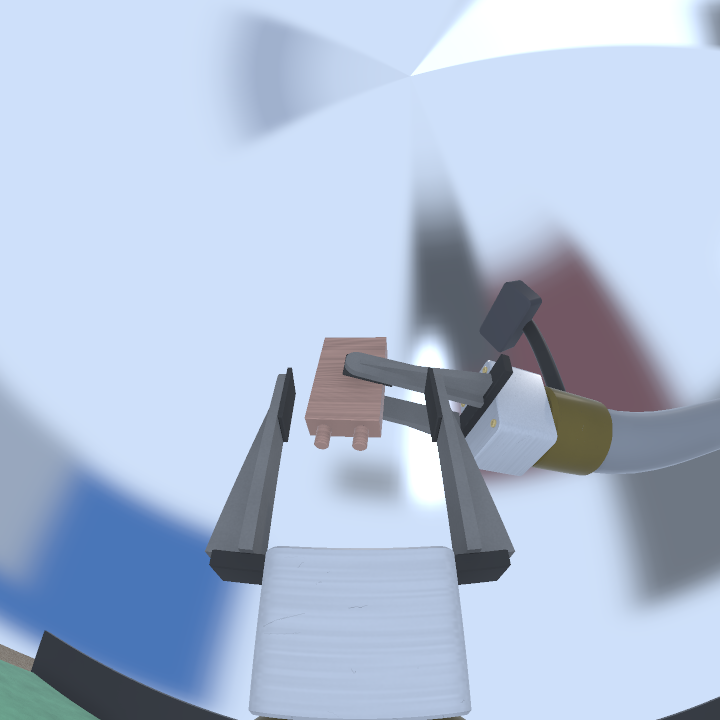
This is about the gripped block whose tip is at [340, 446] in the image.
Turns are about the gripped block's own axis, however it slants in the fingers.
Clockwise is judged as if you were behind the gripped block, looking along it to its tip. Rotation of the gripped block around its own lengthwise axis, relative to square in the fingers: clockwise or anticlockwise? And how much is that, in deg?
clockwise, 19 degrees
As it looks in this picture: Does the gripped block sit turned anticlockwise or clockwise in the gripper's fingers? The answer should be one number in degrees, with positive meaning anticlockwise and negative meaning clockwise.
19
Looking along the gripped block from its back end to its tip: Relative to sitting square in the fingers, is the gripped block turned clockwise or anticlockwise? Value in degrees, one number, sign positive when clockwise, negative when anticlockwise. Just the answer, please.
19
